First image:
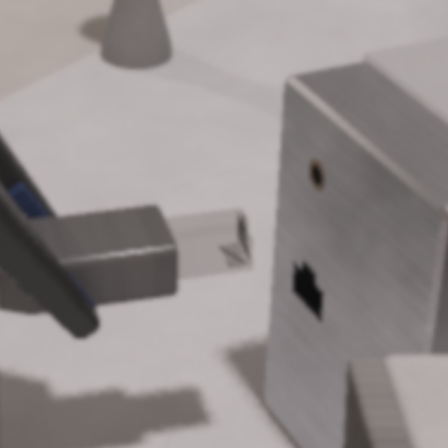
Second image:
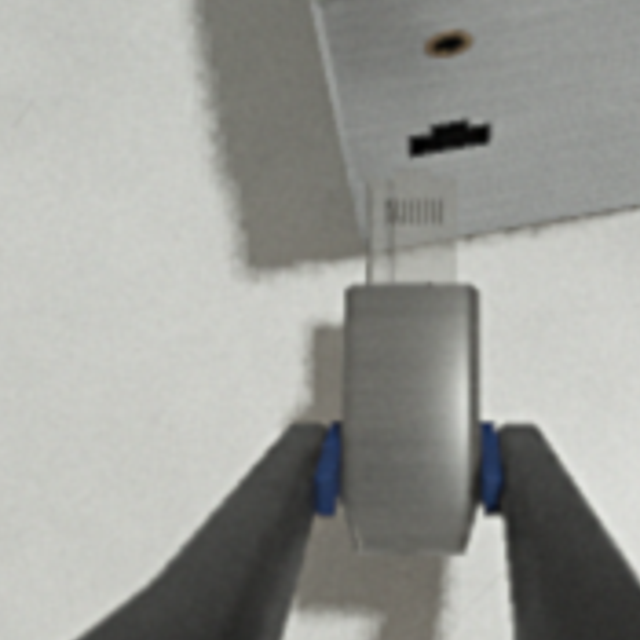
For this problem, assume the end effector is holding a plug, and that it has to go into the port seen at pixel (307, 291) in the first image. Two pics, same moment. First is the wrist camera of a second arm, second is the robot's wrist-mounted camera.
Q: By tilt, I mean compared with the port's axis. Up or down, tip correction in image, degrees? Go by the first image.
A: Up 6°

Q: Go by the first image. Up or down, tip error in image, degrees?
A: Down 6°

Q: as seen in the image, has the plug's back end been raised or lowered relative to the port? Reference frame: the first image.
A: it's been raised.

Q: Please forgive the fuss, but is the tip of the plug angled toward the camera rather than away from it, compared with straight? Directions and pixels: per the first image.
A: Yes

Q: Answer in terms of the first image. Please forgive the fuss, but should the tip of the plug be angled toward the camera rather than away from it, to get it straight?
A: No

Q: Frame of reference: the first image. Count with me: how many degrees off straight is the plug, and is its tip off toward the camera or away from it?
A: 9 degrees, toward the camera.

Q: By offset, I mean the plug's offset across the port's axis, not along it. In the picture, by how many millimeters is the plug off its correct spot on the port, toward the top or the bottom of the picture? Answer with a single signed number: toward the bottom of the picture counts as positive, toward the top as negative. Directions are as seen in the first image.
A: -12.5 mm
